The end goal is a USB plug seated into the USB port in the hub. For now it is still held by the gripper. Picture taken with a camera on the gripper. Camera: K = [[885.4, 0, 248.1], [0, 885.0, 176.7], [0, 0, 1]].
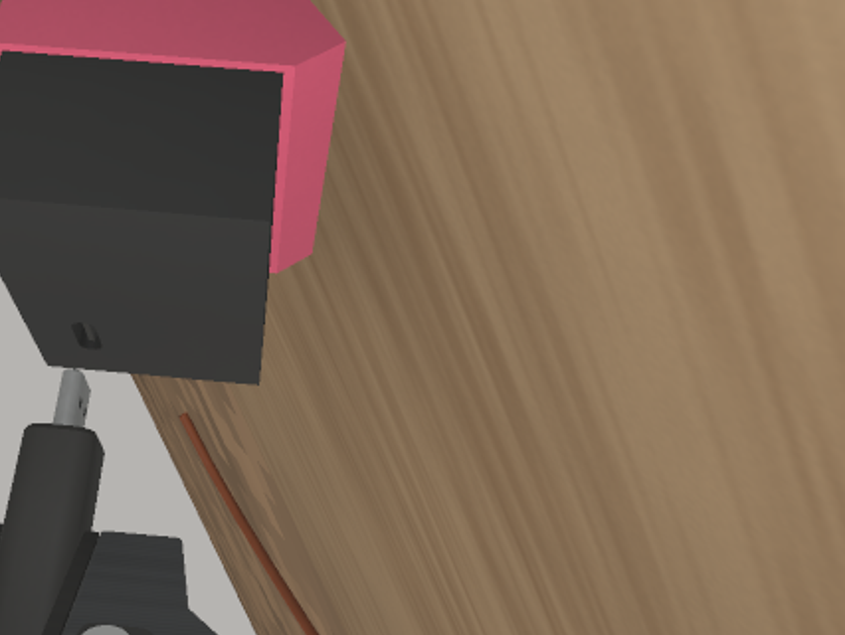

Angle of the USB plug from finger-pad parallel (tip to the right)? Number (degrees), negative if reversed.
0.0

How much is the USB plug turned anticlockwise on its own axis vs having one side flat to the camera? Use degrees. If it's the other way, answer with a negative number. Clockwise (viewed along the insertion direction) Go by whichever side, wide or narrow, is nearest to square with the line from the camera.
12.2

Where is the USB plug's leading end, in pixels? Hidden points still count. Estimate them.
(77, 379)

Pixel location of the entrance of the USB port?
(87, 336)

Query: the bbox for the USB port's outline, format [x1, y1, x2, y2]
[71, 322, 102, 349]

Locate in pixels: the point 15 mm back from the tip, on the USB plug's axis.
(52, 508)

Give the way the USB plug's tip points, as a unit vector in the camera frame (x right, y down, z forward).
[0.08, -0.85, 0.53]

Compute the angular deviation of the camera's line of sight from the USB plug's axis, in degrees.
72.3

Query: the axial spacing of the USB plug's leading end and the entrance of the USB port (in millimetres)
5.6

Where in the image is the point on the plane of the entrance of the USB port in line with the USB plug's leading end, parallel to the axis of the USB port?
(86, 336)

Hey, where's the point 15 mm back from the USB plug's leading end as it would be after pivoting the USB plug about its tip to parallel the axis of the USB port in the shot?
(52, 508)
